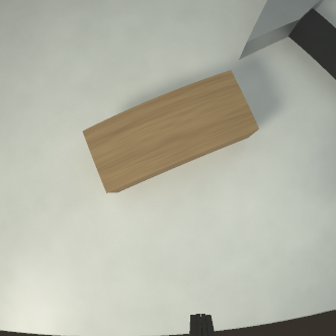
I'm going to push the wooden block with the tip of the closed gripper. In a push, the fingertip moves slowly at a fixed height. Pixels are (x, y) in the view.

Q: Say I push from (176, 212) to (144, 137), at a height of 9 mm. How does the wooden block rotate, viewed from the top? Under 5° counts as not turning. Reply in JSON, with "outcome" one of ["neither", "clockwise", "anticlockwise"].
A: {"outcome": "clockwise"}

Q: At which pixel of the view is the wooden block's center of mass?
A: (170, 132)

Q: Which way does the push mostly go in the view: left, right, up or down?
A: up
